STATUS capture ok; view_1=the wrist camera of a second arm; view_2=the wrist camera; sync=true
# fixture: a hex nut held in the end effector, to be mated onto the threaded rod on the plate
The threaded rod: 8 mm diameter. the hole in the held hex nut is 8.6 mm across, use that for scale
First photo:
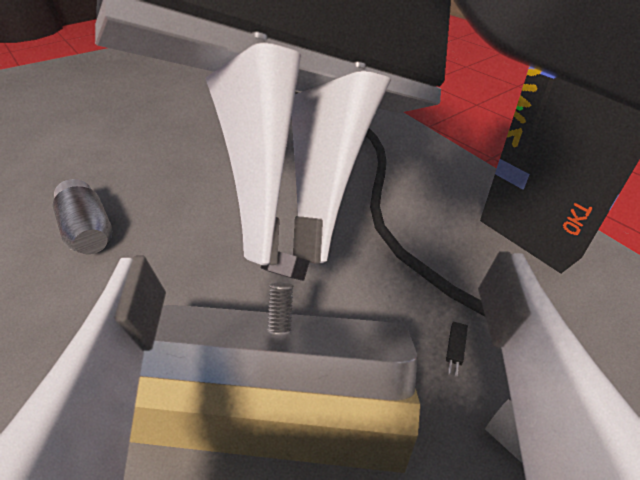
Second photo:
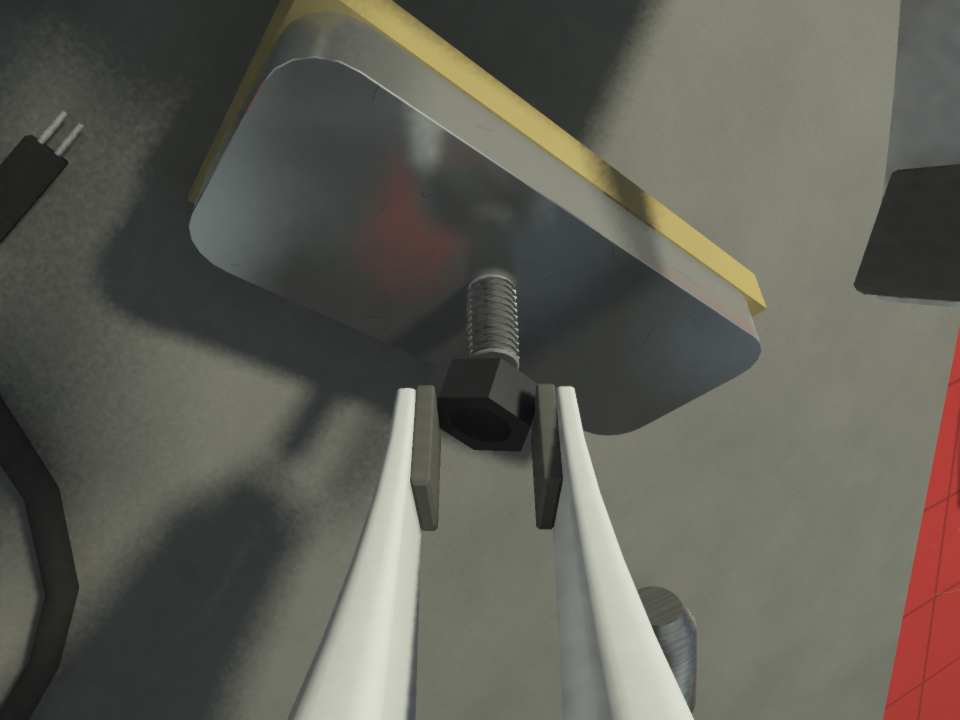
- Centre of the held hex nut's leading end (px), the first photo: (282, 274)
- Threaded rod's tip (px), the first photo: (281, 284)
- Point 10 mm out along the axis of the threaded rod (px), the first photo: (283, 253)
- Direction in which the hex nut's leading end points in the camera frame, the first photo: [-0.28, 0.96, -0.07]
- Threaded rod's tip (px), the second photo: (492, 367)
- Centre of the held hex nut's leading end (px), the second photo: (493, 385)
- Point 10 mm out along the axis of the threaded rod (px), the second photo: (494, 426)
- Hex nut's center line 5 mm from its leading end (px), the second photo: (484, 414)
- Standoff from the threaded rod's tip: 3.3 mm
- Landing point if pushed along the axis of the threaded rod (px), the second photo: (492, 367)
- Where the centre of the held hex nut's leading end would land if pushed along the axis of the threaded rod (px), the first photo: (281, 284)
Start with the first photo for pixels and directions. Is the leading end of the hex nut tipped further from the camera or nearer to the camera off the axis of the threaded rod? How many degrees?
8° nearer
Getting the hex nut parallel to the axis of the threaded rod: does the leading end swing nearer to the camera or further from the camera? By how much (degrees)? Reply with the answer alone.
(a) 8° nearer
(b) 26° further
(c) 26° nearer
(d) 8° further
d
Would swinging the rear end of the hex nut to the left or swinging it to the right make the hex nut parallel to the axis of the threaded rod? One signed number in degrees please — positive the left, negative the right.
14
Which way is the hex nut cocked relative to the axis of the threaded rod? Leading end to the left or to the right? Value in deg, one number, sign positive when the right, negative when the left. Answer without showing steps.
-14
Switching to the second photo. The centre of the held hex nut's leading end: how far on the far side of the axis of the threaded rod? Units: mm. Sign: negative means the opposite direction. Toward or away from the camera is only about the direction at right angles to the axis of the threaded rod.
0.0
